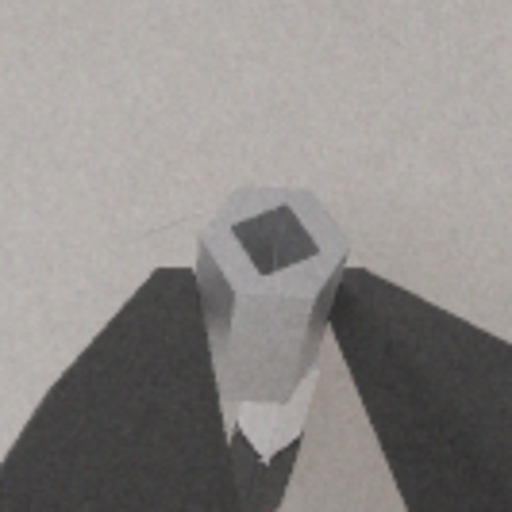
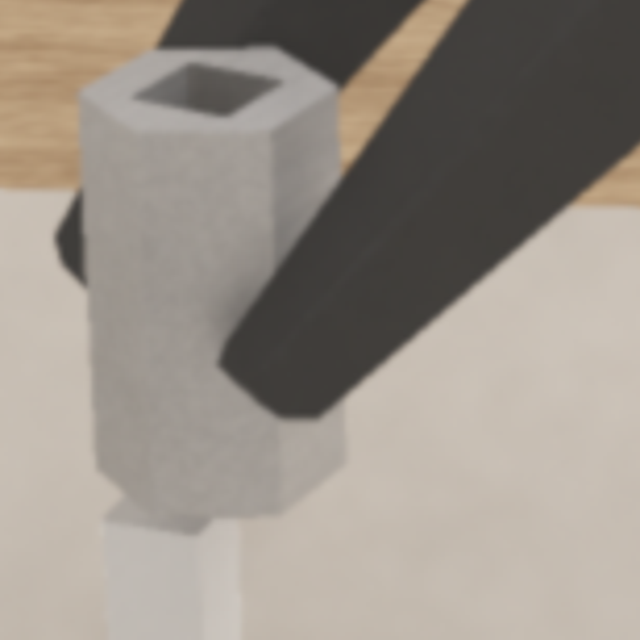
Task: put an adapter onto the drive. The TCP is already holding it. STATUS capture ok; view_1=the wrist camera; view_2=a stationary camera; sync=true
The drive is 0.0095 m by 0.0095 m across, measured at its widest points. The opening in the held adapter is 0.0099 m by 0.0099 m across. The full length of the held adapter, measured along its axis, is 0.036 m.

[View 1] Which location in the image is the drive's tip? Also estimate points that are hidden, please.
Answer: (286, 359)
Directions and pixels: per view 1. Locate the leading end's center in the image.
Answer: (253, 352)
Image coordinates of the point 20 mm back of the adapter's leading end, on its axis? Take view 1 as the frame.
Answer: (264, 294)
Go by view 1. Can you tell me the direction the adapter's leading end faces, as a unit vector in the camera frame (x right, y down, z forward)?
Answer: [0.00, 0.59, 0.81]
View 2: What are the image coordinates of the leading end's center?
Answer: (221, 469)
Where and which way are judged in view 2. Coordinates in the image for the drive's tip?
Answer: (169, 505)
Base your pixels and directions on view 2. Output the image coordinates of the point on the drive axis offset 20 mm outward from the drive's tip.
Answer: (161, 300)
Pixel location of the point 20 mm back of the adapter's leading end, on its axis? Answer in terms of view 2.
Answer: (213, 260)
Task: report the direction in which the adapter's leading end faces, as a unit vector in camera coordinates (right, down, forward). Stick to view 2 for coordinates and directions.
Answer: [0.01, 0.93, 0.37]
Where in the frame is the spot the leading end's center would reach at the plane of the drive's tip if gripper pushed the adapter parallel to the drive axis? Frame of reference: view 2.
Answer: (223, 527)
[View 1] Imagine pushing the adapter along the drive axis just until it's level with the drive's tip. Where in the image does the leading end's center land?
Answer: (251, 367)
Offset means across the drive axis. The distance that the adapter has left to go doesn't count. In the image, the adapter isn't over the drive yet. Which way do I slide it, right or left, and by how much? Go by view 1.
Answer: Right, 6 mm
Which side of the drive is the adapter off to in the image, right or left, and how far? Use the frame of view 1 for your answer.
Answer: Left, 6 mm
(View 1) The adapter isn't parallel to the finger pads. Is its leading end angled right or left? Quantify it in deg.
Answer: 0.0 degrees
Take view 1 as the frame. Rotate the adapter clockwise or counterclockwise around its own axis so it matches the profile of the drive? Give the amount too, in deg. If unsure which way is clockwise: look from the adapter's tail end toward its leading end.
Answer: 9.1 degrees counterclockwise
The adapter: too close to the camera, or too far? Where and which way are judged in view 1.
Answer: Too close
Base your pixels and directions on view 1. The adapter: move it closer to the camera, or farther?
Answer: Farther
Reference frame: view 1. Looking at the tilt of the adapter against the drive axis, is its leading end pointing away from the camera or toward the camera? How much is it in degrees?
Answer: 0.0 degrees
